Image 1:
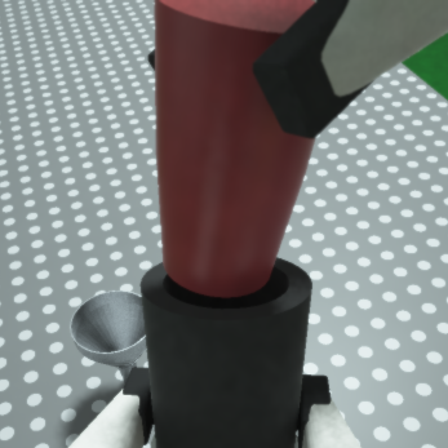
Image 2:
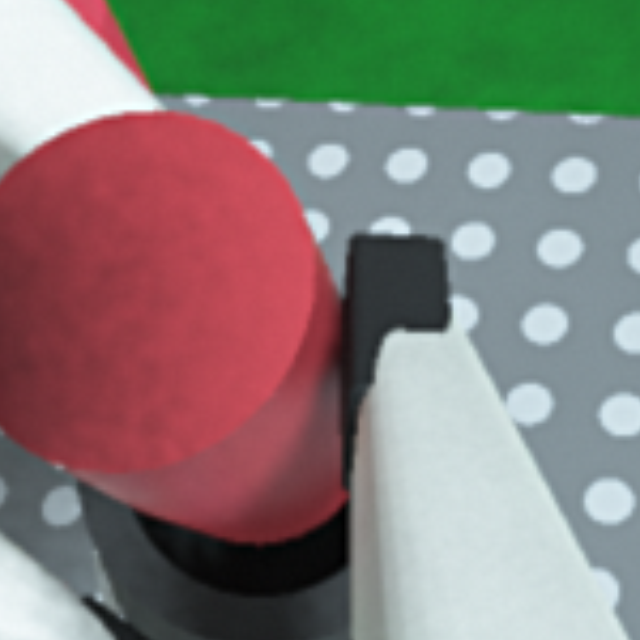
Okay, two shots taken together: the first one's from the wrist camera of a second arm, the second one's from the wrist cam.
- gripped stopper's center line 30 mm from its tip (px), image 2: [166, 328]
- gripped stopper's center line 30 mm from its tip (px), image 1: [241, 88]
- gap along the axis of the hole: 3.9 mm
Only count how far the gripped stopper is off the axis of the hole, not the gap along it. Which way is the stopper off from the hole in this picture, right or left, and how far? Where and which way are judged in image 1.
Left, 1.7 mm
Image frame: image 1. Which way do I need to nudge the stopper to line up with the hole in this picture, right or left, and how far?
Right, 1.7 mm
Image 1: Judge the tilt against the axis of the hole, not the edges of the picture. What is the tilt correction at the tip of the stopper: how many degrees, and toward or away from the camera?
12° toward the camera
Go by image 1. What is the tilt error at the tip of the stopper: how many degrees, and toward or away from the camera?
12° away from the camera
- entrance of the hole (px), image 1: [226, 280]
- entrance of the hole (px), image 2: [258, 460]
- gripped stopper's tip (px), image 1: [217, 263]
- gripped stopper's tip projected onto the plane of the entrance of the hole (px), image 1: [217, 283]
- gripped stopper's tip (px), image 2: [258, 427]
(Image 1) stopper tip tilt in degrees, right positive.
-7
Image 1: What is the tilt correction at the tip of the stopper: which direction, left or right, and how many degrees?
Right, 7°
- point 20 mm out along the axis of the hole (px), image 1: [226, 171]
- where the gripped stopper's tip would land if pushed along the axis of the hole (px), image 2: [257, 438]
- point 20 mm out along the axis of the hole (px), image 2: [263, 403]
